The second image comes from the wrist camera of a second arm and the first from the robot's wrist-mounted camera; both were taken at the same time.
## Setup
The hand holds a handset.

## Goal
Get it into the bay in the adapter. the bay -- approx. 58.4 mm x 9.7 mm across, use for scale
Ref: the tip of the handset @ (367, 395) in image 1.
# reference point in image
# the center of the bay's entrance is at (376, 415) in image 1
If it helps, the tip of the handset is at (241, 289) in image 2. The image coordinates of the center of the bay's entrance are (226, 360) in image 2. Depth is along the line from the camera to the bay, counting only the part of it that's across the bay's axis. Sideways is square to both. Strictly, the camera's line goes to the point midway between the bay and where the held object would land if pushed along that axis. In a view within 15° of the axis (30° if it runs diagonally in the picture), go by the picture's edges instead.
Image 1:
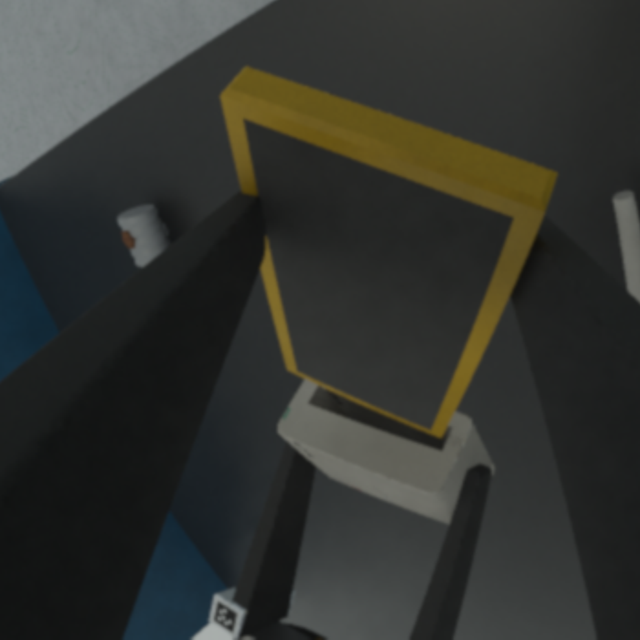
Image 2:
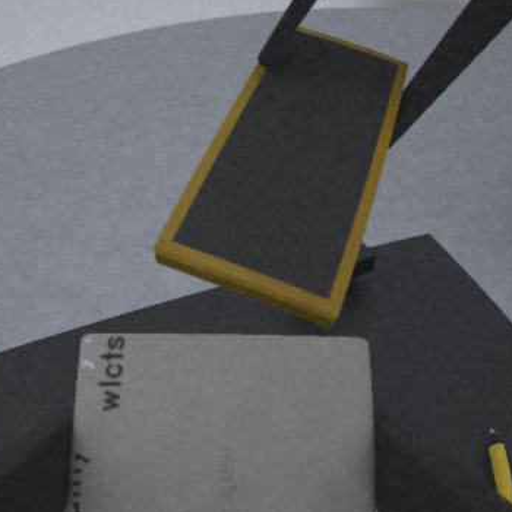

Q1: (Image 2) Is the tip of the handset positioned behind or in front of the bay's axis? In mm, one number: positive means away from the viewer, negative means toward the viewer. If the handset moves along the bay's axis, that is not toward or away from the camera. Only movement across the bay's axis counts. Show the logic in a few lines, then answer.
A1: Image 2: tip at (241, 289), bay at (226, 360)
Image 1: tip at (367, 395), bay at (376, 415)
Let g be the gap along the axis, d the offset away from image 2's camera, and s the offset to the right in image 2
s ≈ 4.3 mm
In image 2 it looks 20.4 mm out along the axis: 0.95 g - 0.3 d = 20.4
In image 1 it looks 1.9 mm across the axis (right is positive): 0.89 d + 0.46 s = 1.9
Solving: g = 21.4 mm, d = -0.1 mm
Answer: -0.1

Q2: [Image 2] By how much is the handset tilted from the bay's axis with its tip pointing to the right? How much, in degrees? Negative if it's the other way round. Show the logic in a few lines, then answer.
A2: Tip at (241, 289)
50 mm back along its center line: (293, 169)
If it were straight, that would be at (239, 157)
The difference has a component of 53.9 px to the right
At about 2.96 px/mm, that's 53.9 / 2.96 = 18.2 mm
Its back end leans asin(18.2 / 50) = 21° that way, so its tip points to the left
Answer: -21

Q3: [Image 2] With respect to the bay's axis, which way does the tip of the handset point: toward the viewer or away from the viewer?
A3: Toward

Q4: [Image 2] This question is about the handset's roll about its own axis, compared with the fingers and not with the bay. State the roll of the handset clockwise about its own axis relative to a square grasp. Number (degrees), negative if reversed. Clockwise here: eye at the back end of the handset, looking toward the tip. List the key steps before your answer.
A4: Across its tip, its midline runs from (156, 258) to (329, 324)
Square in the fingers, that would run from (159, 243) to (315, 334)
So it's rolled about 22° clockwise
Answer: 22

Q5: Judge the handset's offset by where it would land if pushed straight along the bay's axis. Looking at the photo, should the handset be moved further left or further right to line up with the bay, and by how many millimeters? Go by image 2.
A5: Further left, 4.3 mm

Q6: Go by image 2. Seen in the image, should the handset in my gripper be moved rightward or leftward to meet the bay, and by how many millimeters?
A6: Leftward, 4.3 mm
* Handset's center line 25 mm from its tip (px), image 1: (369, 370)
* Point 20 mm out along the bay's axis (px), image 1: (358, 393)
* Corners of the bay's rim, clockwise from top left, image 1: (319, 383), (453, 427), (442, 451), (307, 403)
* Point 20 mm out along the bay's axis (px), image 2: (226, 294)
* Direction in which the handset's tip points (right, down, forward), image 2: [-0.39, 0.88, -0.26]
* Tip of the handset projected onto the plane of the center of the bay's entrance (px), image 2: (242, 359)
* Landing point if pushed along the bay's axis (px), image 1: (386, 419)

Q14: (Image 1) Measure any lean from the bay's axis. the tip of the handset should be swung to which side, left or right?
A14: right
